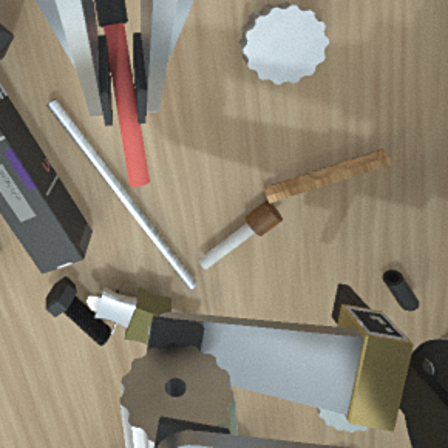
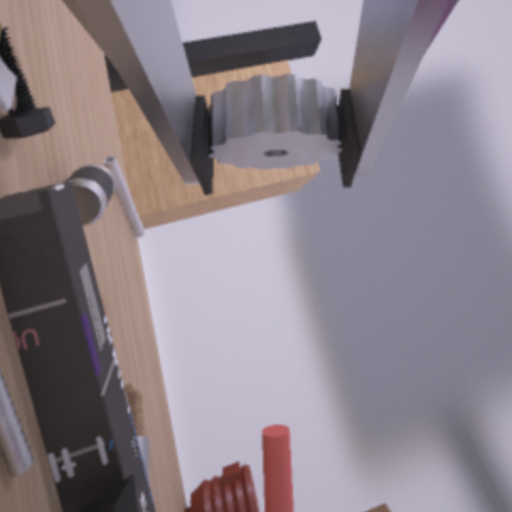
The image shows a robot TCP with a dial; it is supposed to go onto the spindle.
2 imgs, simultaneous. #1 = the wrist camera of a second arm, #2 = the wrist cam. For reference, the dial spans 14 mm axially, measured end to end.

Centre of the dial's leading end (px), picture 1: (175, 387)
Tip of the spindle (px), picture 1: (139, 182)
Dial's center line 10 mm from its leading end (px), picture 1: (178, 417)
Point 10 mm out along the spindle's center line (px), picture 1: (144, 213)
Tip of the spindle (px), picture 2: (275, 430)
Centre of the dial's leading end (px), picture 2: (276, 153)
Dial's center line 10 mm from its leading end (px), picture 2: (274, 118)
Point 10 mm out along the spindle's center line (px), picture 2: (273, 382)
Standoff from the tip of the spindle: 65.2 mm
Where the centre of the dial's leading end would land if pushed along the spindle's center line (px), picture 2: (290, 431)
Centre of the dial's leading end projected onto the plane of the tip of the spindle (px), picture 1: (142, 186)
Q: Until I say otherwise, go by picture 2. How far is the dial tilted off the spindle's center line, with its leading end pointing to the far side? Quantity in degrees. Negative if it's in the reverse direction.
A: -3
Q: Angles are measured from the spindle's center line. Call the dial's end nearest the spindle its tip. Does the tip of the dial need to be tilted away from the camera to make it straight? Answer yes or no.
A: yes
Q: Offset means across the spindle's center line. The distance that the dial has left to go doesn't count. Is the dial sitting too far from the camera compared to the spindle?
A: No
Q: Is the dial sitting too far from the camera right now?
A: No
